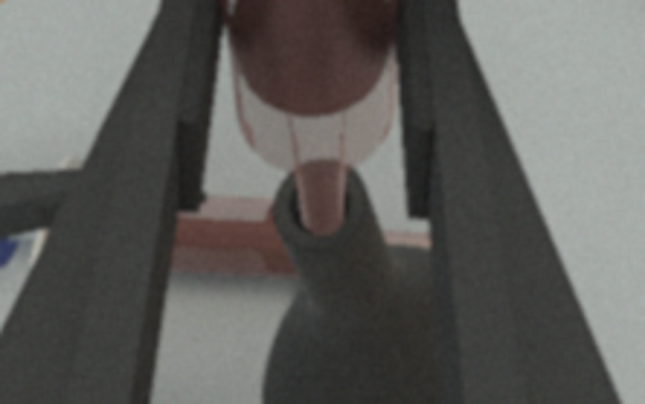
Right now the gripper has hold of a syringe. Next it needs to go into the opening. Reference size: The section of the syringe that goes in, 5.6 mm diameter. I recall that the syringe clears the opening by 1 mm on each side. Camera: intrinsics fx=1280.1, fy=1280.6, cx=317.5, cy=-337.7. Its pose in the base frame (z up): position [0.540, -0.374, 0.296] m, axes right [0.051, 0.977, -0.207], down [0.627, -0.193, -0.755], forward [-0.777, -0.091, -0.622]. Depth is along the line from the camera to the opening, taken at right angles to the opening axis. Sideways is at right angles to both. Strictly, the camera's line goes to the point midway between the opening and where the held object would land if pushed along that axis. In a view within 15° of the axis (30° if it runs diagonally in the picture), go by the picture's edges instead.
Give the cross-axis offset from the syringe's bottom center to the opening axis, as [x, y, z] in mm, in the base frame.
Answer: [-6.9, -2.1, 0.0]

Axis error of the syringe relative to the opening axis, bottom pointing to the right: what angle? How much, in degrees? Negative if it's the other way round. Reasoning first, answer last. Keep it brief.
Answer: Bottom at (322, 215)
30 mm back along its center line: (313, 57)
If it were straight, that would be at (258, 61)
The difference has a component of 51.8 px to the right
At about 10.68 px/mm, that's 51.8 / 10.68 = 4.9 mm
Its back end leans asin(4.9 / 30) = 9° that way, so its bottom points to the left
Final answer: -9

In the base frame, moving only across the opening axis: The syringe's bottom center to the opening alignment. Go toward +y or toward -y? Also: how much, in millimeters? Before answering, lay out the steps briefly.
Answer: Move to the right ≈ 0.2 mm, along [-0.32, 0.95, 0.00]
Move further from the camera ≈ 7.2 mm, along [-0.95, -0.32, 0.00]
y: 0.2 × 0.95 + 7.2 × -0.32 = -2.1 mm
Final answer: -y, 2.1 mm

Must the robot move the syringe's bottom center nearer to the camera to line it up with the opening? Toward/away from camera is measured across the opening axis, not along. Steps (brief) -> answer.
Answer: Bottom at (322, 215), opening at (319, 202)
Gap along the axis ≈ 9.8 mm
Pushed straight in, it lands at (340, 257)
Its miss has a component of 58.2 px nearer to the camera
Scale that way ≈ 8.13 px/mm
Offset = 58.2 / 8.13 = 7.2 mm
Final answer: No

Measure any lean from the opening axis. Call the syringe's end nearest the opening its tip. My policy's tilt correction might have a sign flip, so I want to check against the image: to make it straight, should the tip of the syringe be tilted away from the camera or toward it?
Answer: The tip should be tilted toward the camera.

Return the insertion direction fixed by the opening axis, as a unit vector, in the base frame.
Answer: [0.00, 0.00, -1.00]

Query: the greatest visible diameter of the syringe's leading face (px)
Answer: 41 px

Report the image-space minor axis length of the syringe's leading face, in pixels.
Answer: 39 px

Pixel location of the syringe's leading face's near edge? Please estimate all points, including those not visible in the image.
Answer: (330, 233)

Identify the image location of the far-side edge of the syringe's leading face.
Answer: (315, 197)
